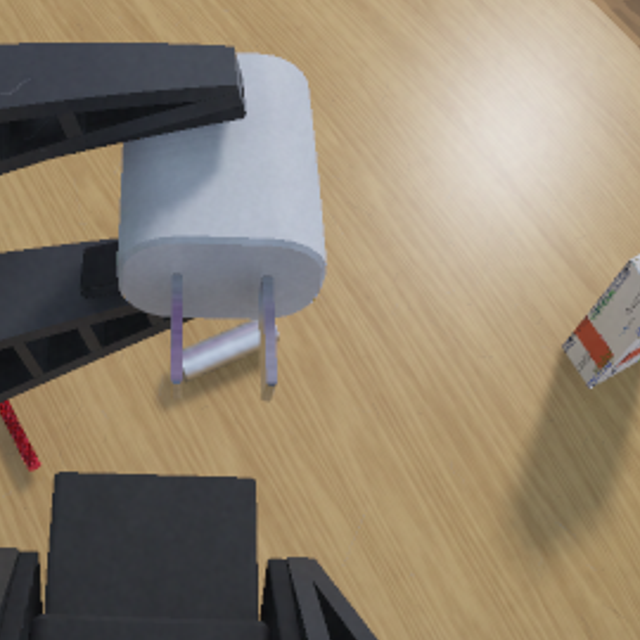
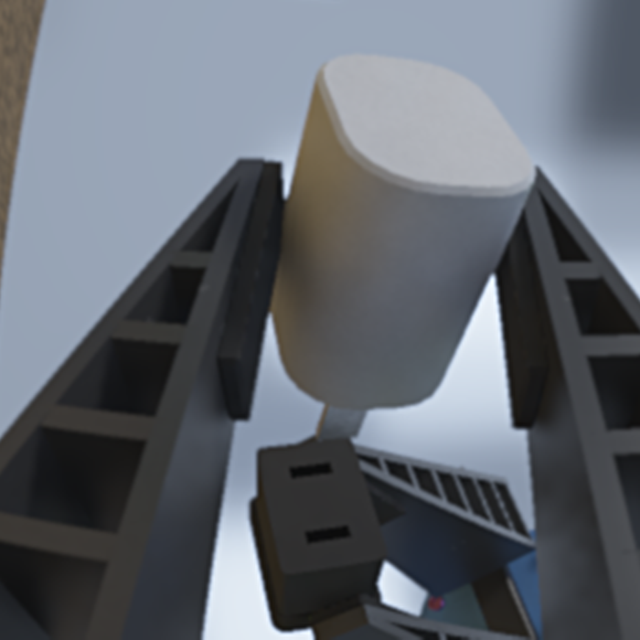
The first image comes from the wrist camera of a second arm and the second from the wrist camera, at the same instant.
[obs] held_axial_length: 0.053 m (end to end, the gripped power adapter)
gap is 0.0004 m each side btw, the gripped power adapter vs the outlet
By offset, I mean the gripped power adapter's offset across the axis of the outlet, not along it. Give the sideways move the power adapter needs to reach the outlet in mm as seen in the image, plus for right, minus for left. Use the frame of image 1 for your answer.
-9.0 mm
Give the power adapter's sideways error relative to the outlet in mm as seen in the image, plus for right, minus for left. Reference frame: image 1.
+9.0 mm
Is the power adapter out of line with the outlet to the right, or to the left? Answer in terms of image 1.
right
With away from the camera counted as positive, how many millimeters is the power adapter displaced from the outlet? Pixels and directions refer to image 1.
-1.8 mm
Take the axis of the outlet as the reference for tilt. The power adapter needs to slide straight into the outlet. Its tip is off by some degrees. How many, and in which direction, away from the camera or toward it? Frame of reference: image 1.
8 degrees, away from the camera.
